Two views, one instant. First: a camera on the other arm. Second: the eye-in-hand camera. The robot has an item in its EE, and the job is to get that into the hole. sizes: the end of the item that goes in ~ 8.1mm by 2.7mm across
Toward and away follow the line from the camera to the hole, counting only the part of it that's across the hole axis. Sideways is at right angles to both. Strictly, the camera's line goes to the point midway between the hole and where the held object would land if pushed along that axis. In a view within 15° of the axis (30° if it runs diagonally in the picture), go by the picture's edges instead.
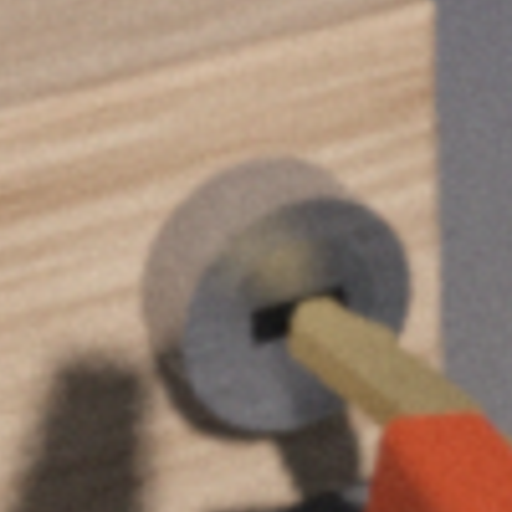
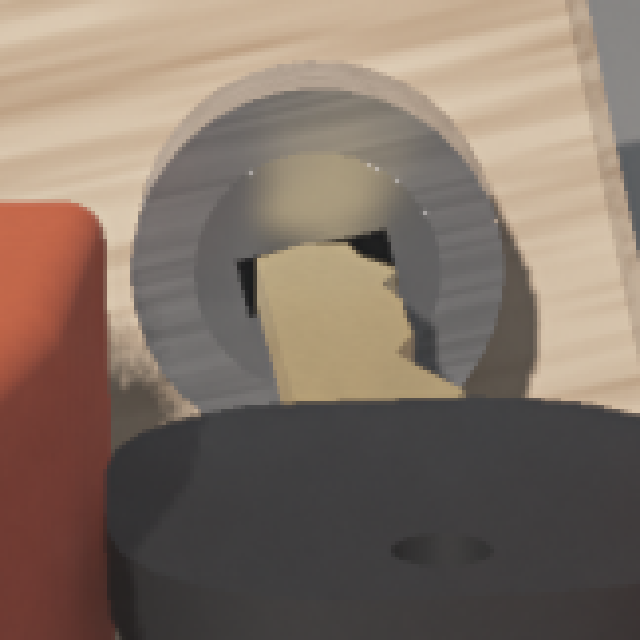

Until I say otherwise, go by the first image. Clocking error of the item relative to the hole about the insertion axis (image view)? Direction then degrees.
CW 12 deg

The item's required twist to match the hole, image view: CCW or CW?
CCW

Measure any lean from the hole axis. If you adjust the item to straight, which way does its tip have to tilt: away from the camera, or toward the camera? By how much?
Away from the camera, 3 degrees

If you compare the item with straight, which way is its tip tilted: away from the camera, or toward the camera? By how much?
Toward the camera, 3 degrees
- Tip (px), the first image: (312, 315)
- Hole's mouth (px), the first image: (299, 315)
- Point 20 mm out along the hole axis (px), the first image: (418, 432)
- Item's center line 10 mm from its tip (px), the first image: (379, 369)
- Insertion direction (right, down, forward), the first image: [-0.39, -0.32, 0.86]
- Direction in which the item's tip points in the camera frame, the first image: [-0.47, -0.31, 0.83]
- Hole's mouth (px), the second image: (317, 273)
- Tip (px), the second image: (325, 267)
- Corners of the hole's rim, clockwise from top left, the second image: (235, 260), (386, 227), (399, 285), (248, 318)
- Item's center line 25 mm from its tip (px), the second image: (369, 391)
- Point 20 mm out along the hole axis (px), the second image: (318, 374)
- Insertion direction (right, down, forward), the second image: [-0.03, -0.23, 0.97]
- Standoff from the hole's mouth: 1.3 mm
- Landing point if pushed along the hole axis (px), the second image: (325, 261)
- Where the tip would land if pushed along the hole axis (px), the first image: (305, 307)

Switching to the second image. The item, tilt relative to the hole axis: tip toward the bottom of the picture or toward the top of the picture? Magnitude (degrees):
1° down
